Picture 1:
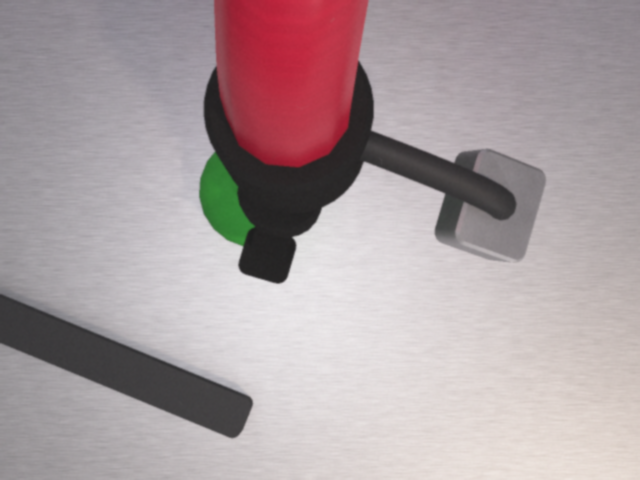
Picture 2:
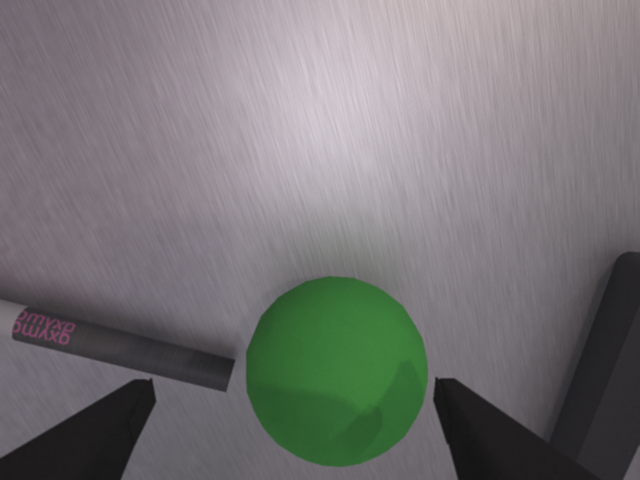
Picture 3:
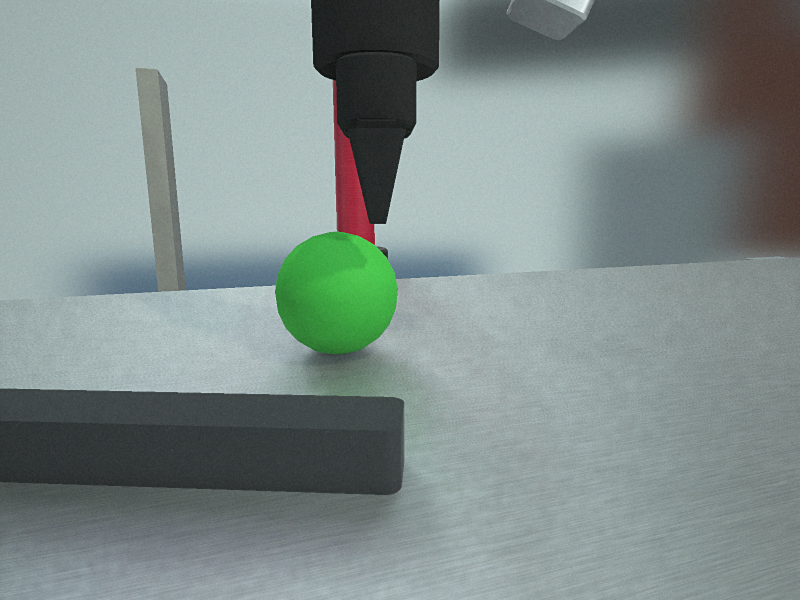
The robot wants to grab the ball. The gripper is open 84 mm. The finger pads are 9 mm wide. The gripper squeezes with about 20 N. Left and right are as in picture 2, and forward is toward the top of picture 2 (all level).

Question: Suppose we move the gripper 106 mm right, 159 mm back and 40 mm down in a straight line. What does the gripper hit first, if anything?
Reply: Nothing
